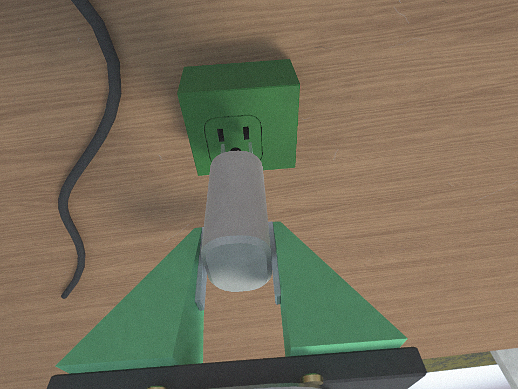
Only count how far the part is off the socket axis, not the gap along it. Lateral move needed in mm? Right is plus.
-1.5 mm
